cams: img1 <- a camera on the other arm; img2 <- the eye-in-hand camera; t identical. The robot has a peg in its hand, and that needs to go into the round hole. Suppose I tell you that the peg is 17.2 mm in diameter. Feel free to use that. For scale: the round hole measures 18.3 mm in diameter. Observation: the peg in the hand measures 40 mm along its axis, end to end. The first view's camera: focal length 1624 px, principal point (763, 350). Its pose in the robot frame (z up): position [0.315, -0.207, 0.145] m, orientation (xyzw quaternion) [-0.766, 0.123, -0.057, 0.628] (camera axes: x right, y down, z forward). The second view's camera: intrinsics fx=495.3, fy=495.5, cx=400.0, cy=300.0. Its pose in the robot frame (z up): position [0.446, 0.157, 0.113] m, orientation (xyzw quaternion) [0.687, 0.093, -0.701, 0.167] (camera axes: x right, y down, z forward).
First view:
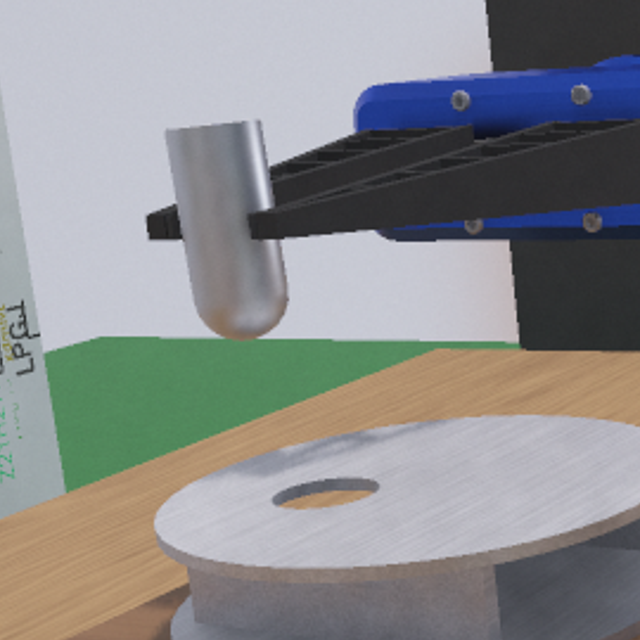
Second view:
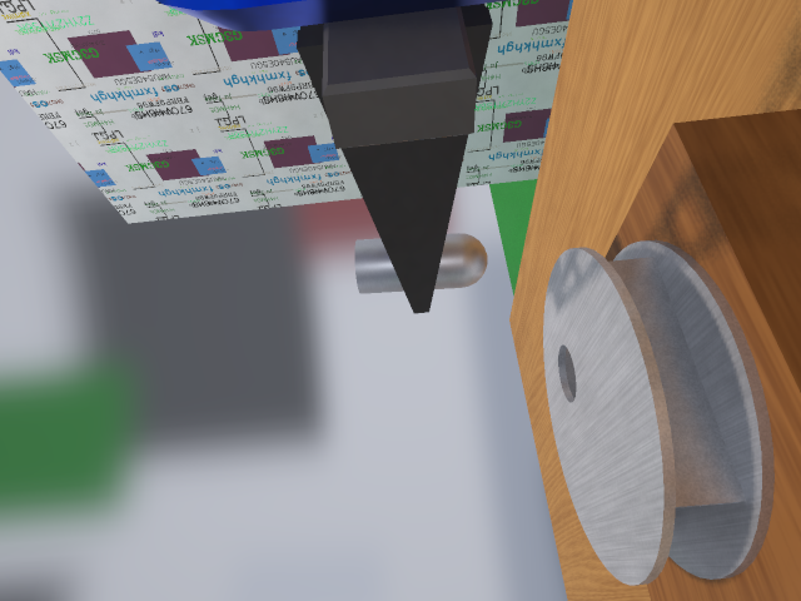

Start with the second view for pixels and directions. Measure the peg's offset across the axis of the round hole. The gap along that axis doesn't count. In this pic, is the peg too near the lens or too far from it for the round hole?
Too near
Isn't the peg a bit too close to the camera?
Yes
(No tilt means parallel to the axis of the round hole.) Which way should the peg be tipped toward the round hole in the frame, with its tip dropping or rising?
rising
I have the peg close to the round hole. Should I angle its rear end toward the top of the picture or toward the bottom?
Bottom
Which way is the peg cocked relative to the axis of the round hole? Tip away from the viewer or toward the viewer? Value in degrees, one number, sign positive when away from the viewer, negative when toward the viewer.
-1
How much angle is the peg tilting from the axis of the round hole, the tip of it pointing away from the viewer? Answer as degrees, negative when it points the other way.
-1
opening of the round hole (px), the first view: (326, 492)
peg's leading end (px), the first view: (248, 339)
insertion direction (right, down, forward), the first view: [0.07, 0.98, 0.20]
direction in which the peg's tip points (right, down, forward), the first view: [0.11, 0.98, 0.18]
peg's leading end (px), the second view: (486, 258)
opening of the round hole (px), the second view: (566, 373)
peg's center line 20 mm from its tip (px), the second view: (423, 262)
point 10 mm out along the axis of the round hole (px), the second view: (535, 376)
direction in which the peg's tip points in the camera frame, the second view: [1.00, -0.06, -0.06]
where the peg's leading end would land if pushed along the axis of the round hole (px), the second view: (556, 251)
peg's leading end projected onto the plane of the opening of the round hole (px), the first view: (263, 450)
